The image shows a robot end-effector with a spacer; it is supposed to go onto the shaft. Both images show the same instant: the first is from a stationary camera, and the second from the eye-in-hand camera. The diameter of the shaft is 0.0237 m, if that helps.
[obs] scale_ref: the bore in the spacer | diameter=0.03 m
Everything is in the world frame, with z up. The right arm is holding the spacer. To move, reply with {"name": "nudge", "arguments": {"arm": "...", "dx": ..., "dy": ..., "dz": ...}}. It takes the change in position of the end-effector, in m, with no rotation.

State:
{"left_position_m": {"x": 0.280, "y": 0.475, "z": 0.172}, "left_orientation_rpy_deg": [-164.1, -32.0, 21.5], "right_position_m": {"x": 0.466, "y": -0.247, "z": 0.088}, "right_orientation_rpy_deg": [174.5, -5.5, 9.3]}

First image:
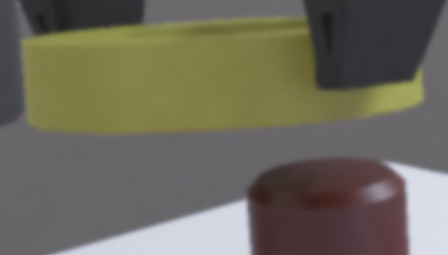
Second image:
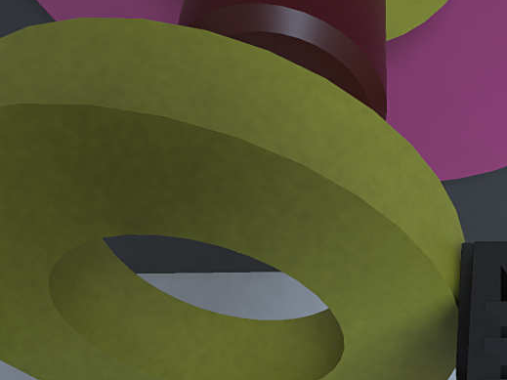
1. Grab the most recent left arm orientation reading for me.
[-164.1, -32.0, 21.5]
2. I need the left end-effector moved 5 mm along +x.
{"name": "nudge", "arguments": {"arm": "left", "dx": 0.005, "dy": 0.000, "dz": 0.000}}
